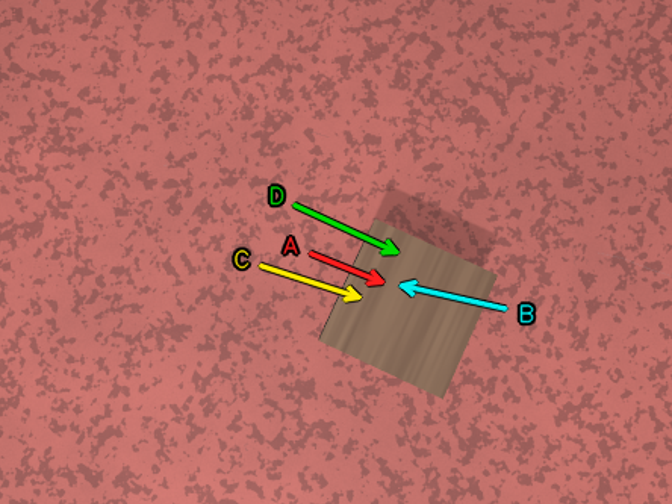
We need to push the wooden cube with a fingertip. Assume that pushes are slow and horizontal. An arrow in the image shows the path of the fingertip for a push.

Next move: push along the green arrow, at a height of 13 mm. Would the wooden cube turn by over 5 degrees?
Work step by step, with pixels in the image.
The push goes from [294, 205] to [396, 252].
In the image, it goes mostly right.
The center of mass is at [399, 309].
The push's line passes above the center of mass.
Pushing right, above the center of mass, turns it clockwise.
Answer: Yes.
